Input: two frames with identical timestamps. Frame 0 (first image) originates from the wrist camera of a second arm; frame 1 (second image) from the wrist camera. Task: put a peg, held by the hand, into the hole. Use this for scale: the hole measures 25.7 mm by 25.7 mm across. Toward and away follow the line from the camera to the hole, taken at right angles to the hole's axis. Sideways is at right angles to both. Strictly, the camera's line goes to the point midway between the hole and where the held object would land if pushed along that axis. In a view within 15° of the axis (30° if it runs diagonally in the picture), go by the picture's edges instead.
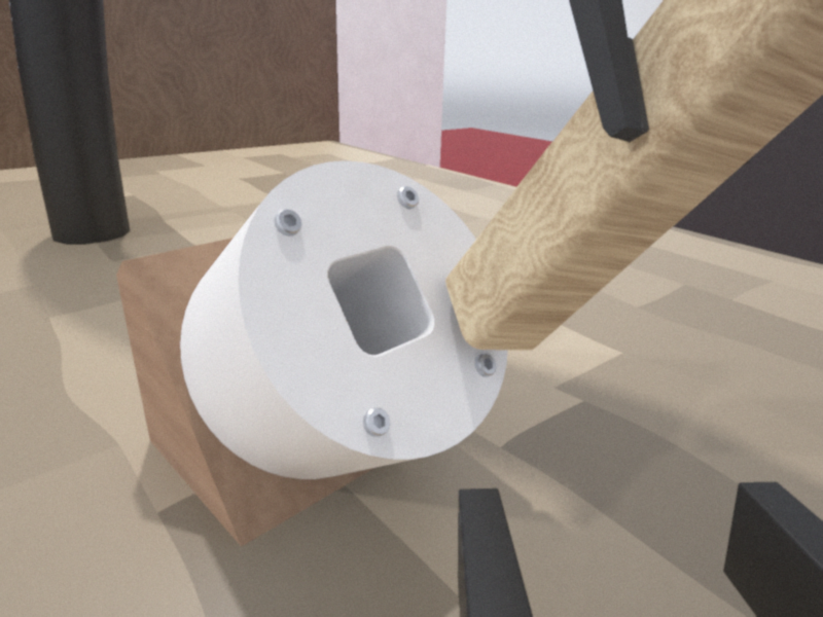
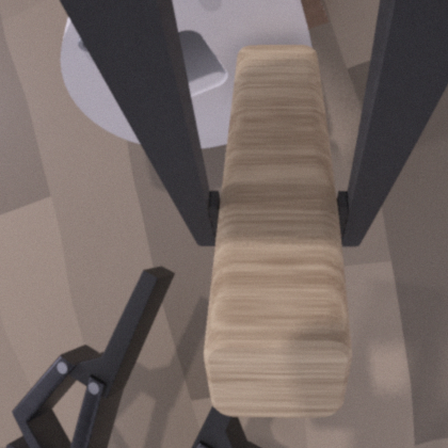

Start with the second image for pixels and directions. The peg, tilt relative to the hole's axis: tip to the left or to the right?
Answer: Right

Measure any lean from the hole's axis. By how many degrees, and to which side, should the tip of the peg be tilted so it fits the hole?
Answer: 6° to the left

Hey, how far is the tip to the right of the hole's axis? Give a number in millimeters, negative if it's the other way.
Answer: 31.5

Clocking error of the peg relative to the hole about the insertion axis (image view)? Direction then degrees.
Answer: CW 22 deg

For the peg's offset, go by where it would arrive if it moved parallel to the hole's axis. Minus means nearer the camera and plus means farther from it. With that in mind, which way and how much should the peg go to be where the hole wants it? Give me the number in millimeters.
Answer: -3.0 mm

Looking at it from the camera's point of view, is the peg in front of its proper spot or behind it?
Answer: behind

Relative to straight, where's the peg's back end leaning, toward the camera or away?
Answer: It's leaning toward the camera.

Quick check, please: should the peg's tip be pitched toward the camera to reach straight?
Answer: Yes

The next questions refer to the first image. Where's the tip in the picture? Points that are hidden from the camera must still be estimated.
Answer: (490, 312)

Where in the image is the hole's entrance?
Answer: (383, 298)

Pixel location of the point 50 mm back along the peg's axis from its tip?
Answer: (608, 187)

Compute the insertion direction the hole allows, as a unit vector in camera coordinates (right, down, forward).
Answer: [-0.56, 0.32, 0.77]

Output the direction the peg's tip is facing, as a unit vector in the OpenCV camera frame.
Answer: [-0.42, 0.56, 0.72]

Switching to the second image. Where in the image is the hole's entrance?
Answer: (178, 69)

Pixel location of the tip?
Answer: (277, 78)

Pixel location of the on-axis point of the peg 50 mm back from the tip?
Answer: (278, 171)

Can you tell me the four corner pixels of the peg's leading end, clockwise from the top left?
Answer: (239, 46), (314, 46), (313, 109), (242, 109)

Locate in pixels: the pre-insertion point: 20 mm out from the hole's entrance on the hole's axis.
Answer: (178, 112)

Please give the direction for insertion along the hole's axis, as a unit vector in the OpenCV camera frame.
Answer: [-0.07, -0.89, 0.45]

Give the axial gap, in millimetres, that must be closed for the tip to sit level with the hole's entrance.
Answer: 5.6 mm

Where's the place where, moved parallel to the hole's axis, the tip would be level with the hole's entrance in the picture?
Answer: (275, 67)

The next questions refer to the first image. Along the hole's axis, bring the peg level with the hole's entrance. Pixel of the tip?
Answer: (477, 319)
